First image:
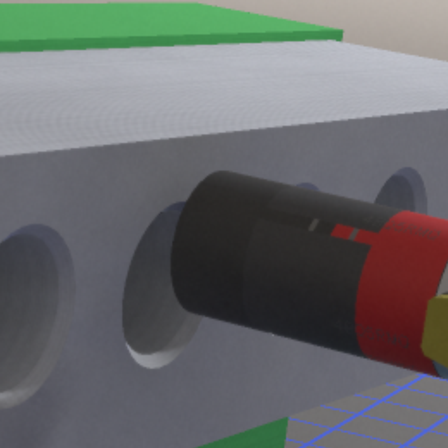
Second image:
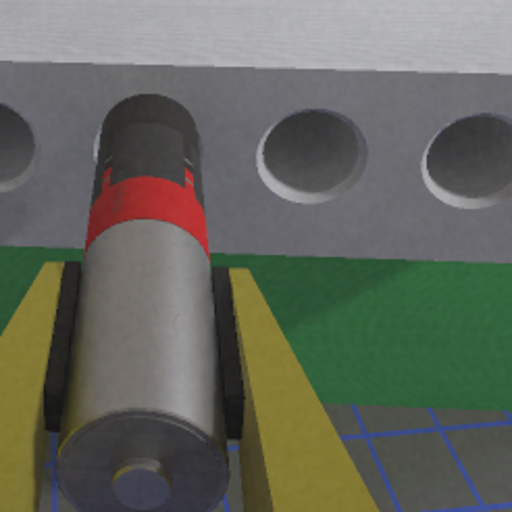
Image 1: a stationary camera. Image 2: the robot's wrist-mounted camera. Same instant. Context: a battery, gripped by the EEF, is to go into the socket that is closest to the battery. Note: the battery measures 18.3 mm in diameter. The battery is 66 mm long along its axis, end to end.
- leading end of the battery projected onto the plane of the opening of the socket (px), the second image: (149, 122)
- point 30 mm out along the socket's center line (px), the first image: (380, 338)
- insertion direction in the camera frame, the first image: [-0.86, -0.22, 0.47]
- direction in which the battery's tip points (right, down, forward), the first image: [-0.86, -0.22, 0.47]
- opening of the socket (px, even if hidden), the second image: (148, 152)
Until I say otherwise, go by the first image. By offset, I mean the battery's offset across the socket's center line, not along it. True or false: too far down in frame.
False
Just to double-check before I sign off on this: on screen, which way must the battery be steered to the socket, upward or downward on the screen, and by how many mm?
Downward, 6.4 mm
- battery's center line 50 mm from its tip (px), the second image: (144, 357)
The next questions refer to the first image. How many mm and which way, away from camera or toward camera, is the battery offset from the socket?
1.4 mm toward the camera.
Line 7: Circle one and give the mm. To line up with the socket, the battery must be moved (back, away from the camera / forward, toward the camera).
Back, away from the camera, 1.4 mm
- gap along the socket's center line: 4.6 mm
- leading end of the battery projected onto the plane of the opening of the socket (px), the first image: (176, 234)
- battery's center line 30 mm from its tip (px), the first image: (423, 293)
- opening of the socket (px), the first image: (169, 285)
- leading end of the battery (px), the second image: (149, 135)
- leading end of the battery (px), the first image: (207, 241)
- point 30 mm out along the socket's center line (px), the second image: (145, 259)
